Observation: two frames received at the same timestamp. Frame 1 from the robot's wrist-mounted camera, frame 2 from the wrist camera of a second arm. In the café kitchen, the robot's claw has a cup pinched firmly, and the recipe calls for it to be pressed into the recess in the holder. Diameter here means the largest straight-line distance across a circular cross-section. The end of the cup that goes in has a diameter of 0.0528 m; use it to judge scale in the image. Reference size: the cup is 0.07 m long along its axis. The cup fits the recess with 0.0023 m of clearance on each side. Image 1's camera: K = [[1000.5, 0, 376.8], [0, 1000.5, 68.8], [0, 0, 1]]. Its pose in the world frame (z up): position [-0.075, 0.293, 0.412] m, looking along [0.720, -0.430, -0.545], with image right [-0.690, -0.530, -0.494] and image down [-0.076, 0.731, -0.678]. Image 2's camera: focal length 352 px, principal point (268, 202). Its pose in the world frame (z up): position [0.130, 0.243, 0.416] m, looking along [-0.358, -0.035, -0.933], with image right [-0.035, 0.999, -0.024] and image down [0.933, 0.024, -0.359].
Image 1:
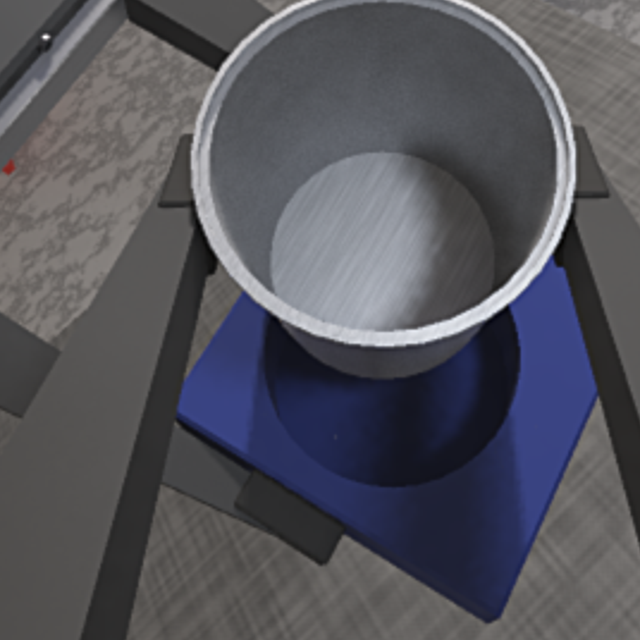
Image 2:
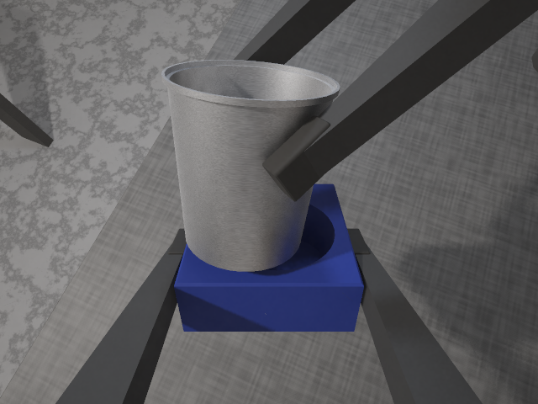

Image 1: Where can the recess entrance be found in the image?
(391, 350)
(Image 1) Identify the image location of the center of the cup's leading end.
(382, 258)
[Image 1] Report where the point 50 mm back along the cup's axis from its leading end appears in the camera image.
(383, 188)
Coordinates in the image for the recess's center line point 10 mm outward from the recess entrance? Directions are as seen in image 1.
(392, 337)
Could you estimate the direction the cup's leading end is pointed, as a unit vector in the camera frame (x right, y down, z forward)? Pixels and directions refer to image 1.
[0.00, 0.43, 0.90]
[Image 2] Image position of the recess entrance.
(276, 228)
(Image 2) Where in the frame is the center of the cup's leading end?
(243, 232)
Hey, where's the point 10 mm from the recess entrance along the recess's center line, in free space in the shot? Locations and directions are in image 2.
(277, 212)
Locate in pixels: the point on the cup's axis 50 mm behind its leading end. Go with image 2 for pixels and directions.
(249, 128)
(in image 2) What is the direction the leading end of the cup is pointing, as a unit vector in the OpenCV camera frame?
[-0.08, 0.85, 0.51]
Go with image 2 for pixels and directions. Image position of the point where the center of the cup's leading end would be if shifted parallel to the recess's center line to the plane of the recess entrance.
(244, 243)
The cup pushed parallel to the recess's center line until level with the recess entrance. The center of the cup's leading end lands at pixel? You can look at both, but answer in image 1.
(382, 268)
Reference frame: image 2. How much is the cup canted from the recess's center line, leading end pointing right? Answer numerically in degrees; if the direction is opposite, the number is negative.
-5
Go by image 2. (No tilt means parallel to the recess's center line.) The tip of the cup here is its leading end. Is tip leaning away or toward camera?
toward
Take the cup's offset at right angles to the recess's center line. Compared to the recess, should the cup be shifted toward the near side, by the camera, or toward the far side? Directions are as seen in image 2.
Toward the far side, 11 mm.
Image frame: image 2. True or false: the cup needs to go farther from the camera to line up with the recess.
True
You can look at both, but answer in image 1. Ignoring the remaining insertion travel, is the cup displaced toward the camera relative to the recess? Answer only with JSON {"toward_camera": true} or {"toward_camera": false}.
{"toward_camera": false}
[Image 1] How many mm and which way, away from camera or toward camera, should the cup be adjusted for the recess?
19 mm toward the camera.
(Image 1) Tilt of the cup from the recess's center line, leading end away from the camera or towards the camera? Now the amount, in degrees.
Away, 6 degrees
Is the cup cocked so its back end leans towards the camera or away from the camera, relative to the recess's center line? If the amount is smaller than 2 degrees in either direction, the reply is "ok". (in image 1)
Towards
